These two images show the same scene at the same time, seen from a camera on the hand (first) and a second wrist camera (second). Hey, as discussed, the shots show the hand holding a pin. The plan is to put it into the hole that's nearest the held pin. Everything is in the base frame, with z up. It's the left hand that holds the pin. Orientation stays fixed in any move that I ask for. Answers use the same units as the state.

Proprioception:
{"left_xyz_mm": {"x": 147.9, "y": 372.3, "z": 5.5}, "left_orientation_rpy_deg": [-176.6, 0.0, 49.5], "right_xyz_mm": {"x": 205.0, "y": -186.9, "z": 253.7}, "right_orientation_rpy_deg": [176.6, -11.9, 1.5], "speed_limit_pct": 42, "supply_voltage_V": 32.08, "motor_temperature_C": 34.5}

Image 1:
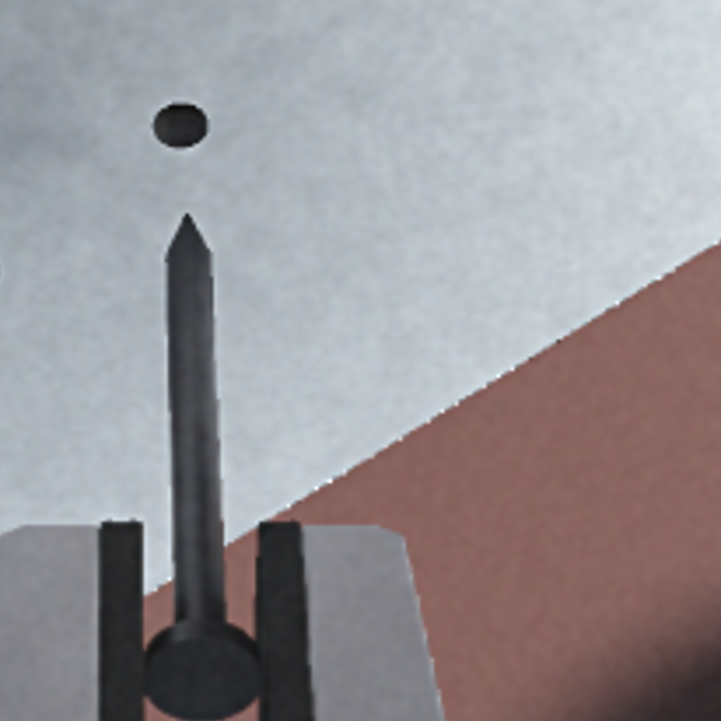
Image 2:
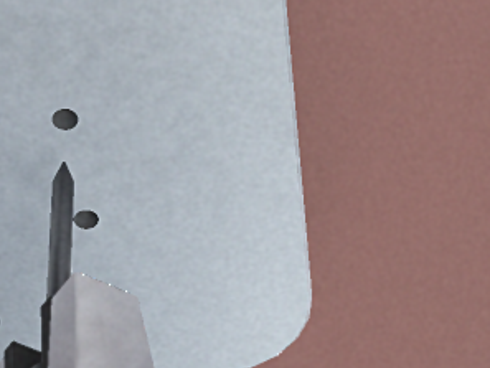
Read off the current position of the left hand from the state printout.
{"x": 147.9, "y": 372.3, "z": 5.5}

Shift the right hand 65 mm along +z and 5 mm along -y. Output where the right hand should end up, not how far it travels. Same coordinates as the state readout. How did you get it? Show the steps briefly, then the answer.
Now at {"x": 205.0, "y": -186.9, "z": 253.7}
Move by {"x": 0.0, "y": -5.0, "z": 65.0}
x: 205.0 + 0.0 = 205.0
y: -186.9 - 5.0 = -191.9
z: 253.7 + 65.0 = 318.7
Answer: {"x": 205.0, "y": -191.9, "z": 318.7}

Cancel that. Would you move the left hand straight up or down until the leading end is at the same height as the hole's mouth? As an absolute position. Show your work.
Now at {"x": 147.9, "y": 372.3, "z": 5.5}
Move by {"x": 0.0, "y": 0.0, "z": -7.0}
x: 147.9 + 0.0 = 147.9
y: 372.3 + 0.0 = 372.3
z: 5.5 - 7.0 = -1.5
Answer: {"x": 147.9, "y": 372.3, "z": -1.5}
